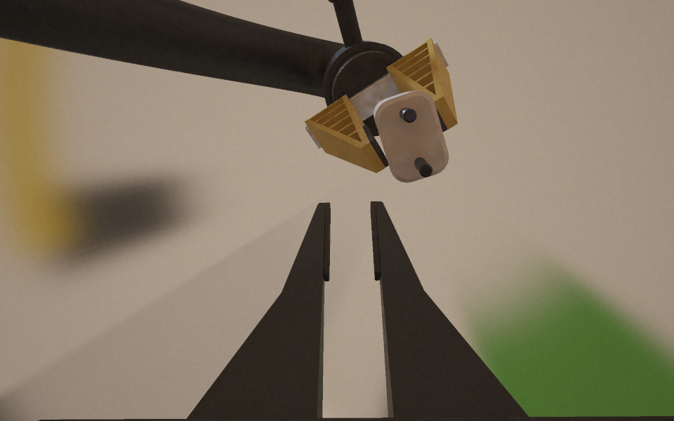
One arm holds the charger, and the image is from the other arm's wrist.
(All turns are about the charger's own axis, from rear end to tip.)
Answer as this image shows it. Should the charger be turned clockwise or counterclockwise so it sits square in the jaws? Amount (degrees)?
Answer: Counterclockwise, 14°
